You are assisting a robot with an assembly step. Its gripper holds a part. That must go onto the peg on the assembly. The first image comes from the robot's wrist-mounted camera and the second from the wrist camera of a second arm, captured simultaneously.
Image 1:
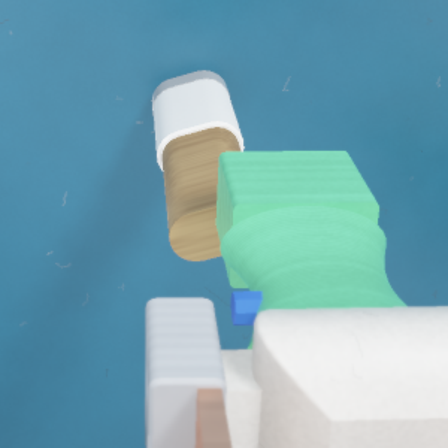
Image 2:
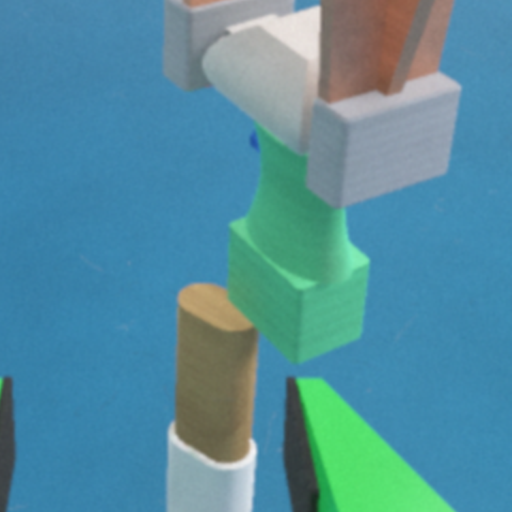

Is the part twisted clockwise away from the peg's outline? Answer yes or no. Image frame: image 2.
Yes

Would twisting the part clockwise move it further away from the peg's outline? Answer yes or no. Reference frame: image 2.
Yes

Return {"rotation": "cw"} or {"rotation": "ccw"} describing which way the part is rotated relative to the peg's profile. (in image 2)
{"rotation": "cw"}

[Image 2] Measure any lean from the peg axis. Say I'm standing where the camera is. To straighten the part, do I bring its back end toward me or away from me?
Away

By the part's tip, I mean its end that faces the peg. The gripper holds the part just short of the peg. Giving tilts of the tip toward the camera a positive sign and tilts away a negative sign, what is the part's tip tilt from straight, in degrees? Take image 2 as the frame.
-3°

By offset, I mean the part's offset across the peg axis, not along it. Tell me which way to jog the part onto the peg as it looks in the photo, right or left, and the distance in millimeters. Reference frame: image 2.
Left, 15 millimeters

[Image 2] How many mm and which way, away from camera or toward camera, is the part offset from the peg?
4 mm toward the camera.
